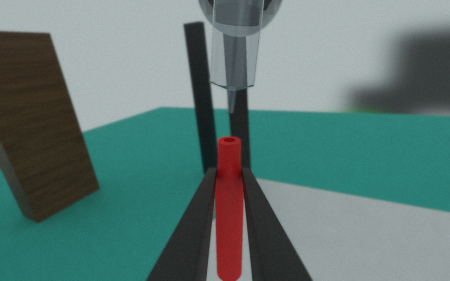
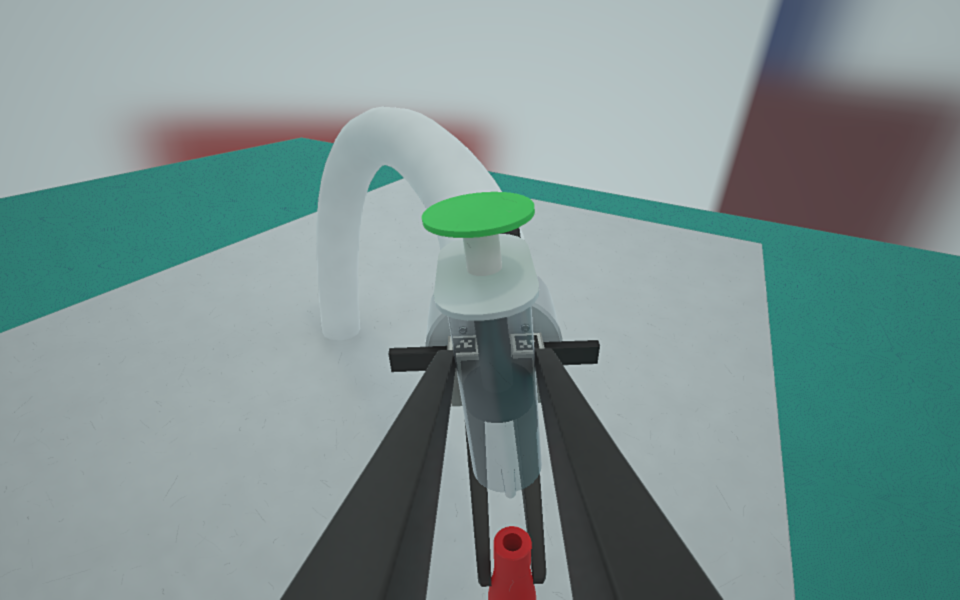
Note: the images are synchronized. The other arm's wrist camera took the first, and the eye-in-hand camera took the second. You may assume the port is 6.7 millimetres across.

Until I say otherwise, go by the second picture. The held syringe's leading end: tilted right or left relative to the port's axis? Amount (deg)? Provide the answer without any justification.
Right, 4.5°
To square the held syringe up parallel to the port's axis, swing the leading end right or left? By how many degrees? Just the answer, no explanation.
Left, 4.5°
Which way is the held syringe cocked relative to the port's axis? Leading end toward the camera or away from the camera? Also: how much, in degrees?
Away, 1.3°
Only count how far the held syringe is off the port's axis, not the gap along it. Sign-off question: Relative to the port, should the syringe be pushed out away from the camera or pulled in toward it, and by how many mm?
In toward the camera, 5 mm
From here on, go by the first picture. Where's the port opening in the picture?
(229, 140)
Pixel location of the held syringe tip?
(229, 112)
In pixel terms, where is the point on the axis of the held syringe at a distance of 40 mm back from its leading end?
(236, 25)
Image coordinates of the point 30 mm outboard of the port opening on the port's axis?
(229, 85)
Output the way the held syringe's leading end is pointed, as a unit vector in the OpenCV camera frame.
[-0.08, 0.94, 0.34]
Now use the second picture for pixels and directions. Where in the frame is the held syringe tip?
(510, 493)
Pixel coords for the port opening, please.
(512, 542)
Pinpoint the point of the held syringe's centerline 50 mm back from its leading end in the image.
(496, 374)
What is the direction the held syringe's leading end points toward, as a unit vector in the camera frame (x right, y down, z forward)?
[0.10, 0.86, 0.49]
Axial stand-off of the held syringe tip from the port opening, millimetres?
17 mm
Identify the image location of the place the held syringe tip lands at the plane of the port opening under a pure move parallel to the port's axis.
(510, 528)
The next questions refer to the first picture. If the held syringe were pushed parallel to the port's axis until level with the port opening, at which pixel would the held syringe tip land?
(229, 143)
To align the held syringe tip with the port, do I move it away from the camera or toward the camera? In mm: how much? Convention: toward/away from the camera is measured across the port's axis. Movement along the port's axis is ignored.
Away, 5 mm
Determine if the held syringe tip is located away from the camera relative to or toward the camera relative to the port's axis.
Toward
